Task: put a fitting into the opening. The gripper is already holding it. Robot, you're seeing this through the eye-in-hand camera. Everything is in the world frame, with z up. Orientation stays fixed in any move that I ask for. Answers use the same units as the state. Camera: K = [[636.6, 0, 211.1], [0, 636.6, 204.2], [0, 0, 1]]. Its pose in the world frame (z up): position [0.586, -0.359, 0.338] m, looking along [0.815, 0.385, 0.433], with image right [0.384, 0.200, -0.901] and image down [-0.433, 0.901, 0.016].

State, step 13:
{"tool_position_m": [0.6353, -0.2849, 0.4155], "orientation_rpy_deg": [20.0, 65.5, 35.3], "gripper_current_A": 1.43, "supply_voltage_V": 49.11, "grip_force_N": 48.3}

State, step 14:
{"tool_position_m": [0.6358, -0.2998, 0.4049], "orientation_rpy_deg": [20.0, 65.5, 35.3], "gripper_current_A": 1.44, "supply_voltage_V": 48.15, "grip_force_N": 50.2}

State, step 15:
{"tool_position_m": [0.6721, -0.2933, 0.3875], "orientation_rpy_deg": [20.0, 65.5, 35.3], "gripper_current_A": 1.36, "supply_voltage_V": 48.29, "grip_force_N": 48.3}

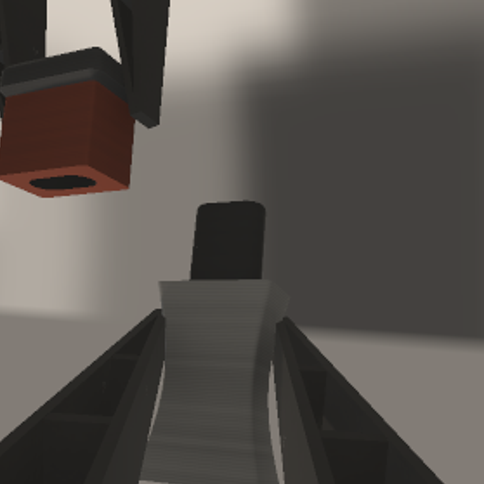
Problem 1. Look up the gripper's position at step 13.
[0.6353, -0.2849, 0.4155]
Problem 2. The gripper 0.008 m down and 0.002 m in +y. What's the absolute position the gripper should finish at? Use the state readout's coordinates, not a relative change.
[0.6721, -0.2913, 0.3795]
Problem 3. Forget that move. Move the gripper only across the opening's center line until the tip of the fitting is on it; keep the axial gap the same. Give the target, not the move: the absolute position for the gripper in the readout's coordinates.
[0.6628, -0.2989, 0.4192]
